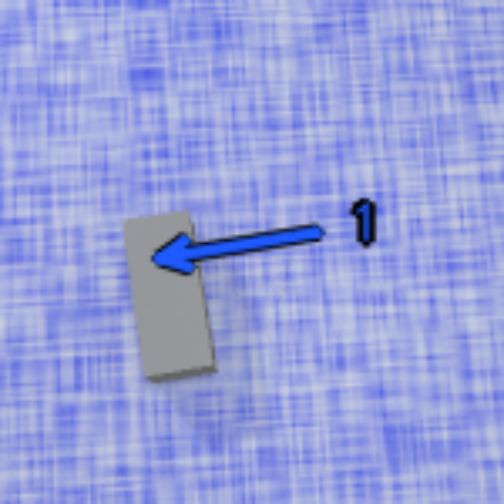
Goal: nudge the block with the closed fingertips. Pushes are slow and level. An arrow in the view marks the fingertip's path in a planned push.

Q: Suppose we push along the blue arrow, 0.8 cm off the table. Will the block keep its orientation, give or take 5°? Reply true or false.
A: false
